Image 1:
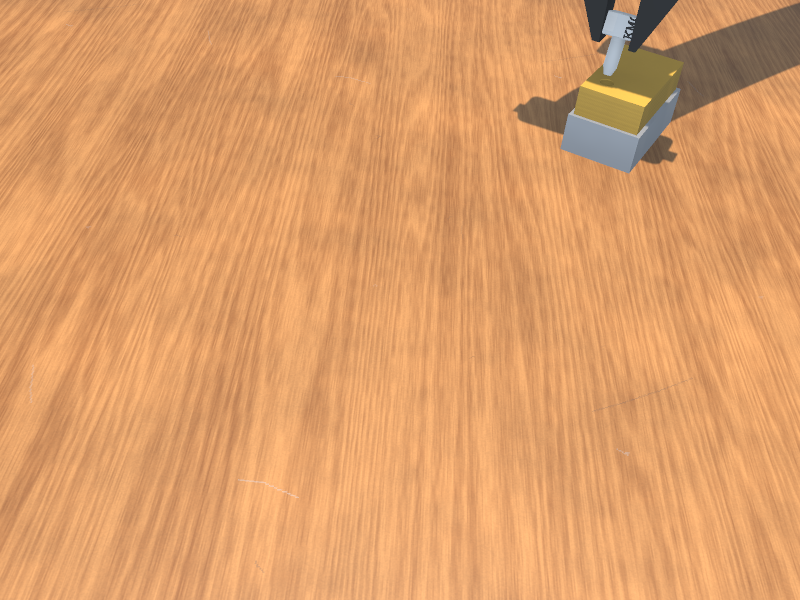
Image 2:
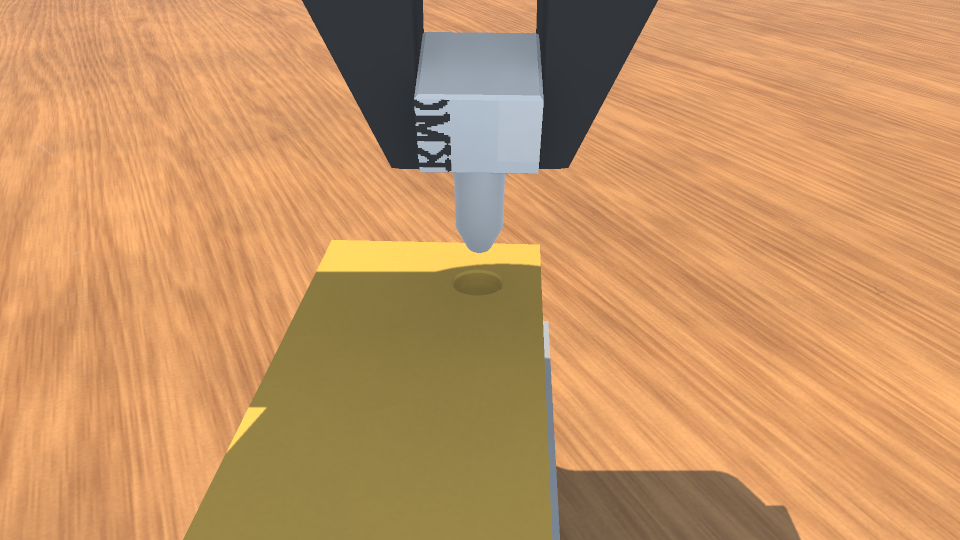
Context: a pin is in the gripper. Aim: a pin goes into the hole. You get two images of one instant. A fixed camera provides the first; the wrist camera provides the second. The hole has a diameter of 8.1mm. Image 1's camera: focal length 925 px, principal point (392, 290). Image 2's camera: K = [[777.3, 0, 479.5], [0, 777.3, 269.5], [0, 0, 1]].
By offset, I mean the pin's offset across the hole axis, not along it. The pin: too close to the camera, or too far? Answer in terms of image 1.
Too close
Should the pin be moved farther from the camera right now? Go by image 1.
Yes
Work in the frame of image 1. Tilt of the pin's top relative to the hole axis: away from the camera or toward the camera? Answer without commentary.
Away
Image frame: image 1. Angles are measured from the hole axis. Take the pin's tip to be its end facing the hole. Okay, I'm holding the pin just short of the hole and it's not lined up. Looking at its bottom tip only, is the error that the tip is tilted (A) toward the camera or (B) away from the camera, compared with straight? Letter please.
A
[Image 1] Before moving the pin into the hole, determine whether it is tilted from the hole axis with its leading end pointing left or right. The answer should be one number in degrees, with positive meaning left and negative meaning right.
+4
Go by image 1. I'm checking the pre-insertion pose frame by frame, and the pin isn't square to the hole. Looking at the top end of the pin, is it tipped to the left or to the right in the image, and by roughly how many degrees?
To the right, about 4°
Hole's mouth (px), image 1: (607, 82)
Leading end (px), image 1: (607, 74)
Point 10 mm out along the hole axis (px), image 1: (611, 66)
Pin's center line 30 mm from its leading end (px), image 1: (624, 21)
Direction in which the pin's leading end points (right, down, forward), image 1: [-0.22, 0.90, 0.38]
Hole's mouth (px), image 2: (477, 282)
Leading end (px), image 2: (479, 243)
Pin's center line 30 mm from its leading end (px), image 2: (479, 90)
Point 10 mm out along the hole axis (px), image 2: (477, 228)
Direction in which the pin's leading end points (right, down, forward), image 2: [0.00, 0.69, 0.72]
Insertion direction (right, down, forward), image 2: [0.00, 0.88, 0.47]
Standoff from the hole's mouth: 6 mm
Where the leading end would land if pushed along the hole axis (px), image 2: (479, 273)
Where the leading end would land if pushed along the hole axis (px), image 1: (605, 84)
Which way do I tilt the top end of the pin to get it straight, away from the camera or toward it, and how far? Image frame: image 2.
Away from the camera, 18 degrees
